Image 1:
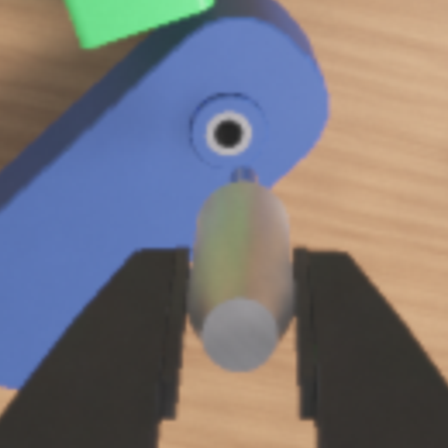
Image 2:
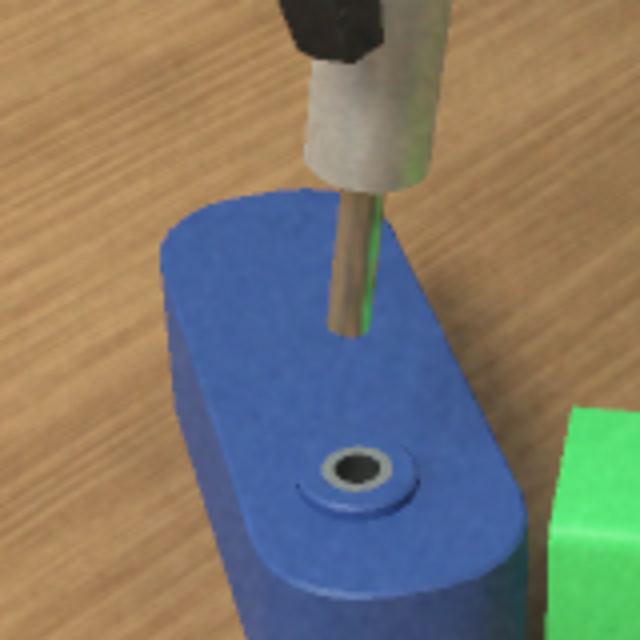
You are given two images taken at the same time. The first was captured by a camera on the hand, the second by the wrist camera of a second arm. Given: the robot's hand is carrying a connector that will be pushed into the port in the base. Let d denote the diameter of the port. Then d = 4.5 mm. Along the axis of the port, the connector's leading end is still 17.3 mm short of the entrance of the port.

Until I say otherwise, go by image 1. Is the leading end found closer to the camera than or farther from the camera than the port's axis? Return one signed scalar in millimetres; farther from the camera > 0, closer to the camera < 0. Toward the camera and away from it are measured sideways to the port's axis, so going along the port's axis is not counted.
0
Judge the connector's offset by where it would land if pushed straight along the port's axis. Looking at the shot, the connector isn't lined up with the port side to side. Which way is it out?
Right
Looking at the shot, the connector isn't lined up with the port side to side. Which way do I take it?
Left
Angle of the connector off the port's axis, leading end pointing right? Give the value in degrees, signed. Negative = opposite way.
3.0
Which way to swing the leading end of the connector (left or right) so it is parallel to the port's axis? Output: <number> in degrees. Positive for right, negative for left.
-3.0
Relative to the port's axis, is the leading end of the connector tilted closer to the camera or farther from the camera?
Farther
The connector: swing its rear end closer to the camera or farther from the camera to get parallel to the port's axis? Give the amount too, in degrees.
Farther, 6.7°
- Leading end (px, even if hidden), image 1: [243, 179]
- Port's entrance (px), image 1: [228, 133]
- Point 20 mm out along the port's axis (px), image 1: [235, 190]
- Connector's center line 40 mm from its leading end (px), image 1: [240, 304]
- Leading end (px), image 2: [347, 329]
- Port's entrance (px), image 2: [357, 469]
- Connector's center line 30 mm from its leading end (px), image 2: [381, 35]
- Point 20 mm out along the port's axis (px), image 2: [350, 297]
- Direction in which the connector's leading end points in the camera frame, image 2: [-0.06, 0.79, 0.61]
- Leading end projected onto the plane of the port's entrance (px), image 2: [353, 477]
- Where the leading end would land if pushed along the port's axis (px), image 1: [236, 131]
